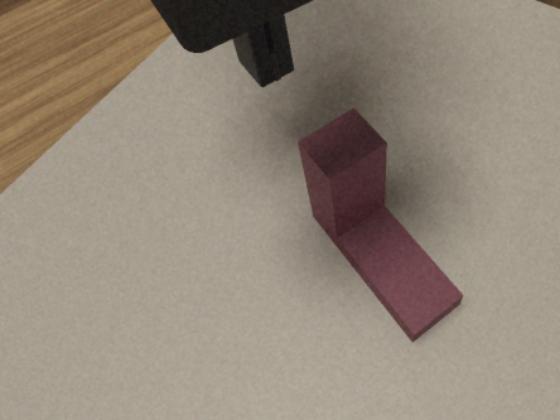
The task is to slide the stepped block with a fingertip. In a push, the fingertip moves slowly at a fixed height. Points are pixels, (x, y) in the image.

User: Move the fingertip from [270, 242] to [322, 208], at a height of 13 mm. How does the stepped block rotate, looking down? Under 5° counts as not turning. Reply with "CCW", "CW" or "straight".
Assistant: CW
